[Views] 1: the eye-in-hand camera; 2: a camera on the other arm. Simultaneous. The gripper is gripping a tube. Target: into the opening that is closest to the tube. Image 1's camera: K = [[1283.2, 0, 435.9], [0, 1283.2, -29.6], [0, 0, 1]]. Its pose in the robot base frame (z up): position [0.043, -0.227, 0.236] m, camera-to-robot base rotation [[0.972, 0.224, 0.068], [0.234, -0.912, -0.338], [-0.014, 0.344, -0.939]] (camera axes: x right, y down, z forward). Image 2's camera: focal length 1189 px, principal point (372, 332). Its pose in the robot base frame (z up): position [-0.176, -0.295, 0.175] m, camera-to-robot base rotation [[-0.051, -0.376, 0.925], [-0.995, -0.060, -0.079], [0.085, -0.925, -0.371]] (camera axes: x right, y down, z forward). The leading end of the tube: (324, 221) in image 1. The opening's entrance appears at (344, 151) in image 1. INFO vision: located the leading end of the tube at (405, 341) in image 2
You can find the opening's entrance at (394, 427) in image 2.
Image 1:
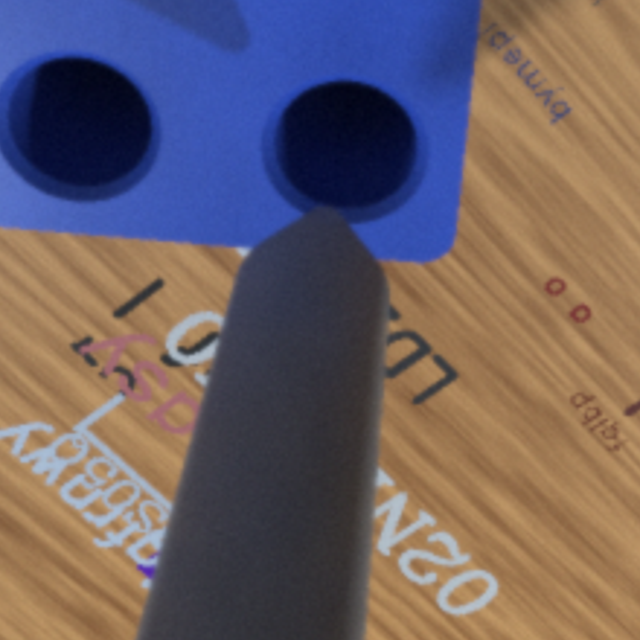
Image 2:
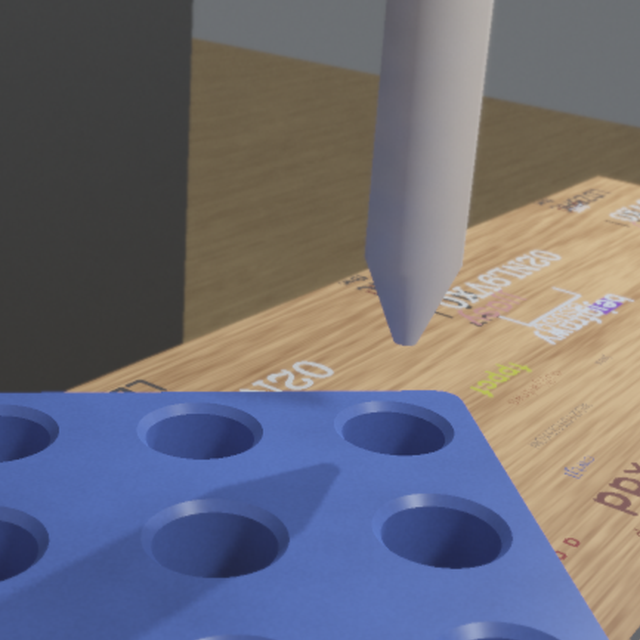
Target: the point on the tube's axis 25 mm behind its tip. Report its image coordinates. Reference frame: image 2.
(417, 224)
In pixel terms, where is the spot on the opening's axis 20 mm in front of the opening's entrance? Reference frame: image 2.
(403, 340)
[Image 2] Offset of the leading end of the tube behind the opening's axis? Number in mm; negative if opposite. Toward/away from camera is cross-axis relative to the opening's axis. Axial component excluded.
-1.1
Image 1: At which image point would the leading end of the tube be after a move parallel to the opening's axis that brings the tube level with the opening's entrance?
(337, 151)
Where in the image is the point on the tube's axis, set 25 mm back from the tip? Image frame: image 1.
(305, 332)
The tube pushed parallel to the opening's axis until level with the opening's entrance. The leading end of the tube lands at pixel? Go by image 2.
(396, 429)
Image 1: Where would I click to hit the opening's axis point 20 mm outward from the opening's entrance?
(333, 220)
